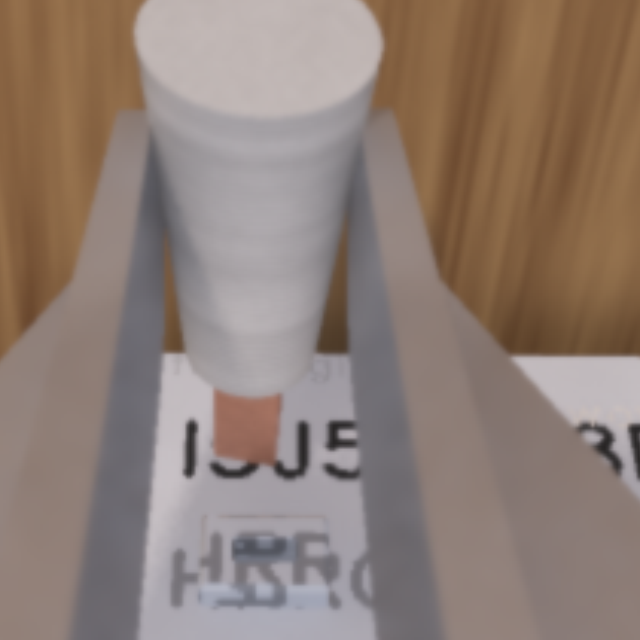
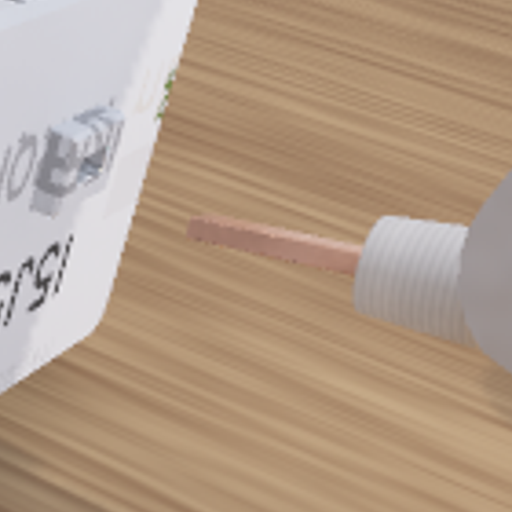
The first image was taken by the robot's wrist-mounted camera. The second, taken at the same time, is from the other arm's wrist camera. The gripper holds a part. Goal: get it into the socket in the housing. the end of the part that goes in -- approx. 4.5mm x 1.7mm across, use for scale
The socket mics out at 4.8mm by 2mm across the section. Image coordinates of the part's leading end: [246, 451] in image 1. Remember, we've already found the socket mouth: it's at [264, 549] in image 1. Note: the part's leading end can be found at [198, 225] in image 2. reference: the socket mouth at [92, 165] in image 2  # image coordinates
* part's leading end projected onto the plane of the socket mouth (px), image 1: [247, 525]
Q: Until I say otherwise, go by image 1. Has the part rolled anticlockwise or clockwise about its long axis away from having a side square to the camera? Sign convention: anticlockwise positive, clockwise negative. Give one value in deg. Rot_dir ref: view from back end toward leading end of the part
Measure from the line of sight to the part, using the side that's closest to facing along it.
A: -9.8
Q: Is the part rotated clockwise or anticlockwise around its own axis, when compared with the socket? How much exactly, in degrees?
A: clockwise, 10.4°
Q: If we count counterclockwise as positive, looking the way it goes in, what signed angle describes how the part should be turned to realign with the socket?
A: 10.4°
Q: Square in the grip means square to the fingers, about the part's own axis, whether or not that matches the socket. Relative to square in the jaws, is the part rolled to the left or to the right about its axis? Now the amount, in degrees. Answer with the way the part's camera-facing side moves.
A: left, 11.2°
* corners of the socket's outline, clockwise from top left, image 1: [232, 537], [297, 538], [297, 561], [231, 560]
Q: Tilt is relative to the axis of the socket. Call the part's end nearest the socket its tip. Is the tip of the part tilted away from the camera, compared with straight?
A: Yes
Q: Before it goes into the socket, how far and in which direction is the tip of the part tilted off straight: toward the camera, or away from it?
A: 8.5° away from the camera
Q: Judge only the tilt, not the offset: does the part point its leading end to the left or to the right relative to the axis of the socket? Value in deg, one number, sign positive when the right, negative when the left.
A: -1.2
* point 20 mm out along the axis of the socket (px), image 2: [348, 258]
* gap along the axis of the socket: 8.7 mm
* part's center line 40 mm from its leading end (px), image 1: [257, 67]
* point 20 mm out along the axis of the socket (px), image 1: [265, 368]
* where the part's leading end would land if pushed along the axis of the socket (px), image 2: [92, 186]
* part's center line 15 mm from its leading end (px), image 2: [402, 270]
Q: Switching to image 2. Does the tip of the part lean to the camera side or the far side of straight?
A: It leans to the far side, by 4.2°.
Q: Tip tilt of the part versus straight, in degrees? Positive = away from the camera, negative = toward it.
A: +4.2°
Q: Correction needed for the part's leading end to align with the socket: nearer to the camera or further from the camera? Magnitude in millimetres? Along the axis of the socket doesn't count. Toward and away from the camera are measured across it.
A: nearer, 2.0 mm
